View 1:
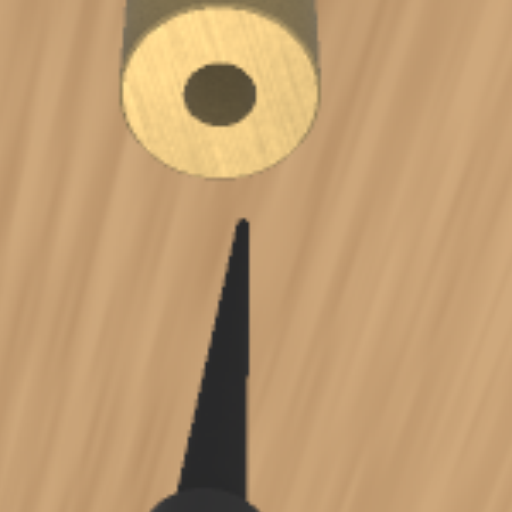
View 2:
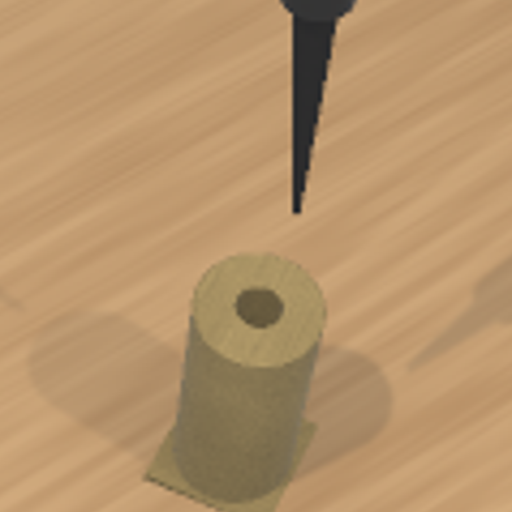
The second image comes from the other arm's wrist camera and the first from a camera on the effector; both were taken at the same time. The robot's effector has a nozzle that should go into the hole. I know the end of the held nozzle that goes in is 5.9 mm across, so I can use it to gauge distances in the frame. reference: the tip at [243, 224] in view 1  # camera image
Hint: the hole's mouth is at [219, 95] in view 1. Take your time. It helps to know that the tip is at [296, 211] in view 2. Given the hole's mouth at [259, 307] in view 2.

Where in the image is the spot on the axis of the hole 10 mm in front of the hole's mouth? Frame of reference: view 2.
[266, 271]
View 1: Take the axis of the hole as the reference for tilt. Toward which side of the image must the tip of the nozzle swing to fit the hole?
Left
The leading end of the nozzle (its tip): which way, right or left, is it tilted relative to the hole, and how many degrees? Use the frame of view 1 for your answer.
Right, 3.7°
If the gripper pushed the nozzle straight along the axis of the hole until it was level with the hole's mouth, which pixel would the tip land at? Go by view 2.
[276, 310]
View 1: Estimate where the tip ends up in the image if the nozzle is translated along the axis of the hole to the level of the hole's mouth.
[242, 83]
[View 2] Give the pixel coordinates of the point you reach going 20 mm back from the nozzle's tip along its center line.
[305, 119]
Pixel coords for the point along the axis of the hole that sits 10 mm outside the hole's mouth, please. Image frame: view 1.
[219, 146]
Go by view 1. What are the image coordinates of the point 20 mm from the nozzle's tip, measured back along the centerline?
[228, 352]
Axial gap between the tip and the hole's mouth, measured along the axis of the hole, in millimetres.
26.2 mm
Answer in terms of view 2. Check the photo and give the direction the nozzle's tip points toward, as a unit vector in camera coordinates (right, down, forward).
[0.03, 0.60, 0.80]
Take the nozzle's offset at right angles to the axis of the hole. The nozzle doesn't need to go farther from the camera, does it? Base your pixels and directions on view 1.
Yes, it does.
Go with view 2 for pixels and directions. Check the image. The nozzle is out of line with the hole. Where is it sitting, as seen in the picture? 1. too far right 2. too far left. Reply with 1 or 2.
1
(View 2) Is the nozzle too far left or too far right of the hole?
right
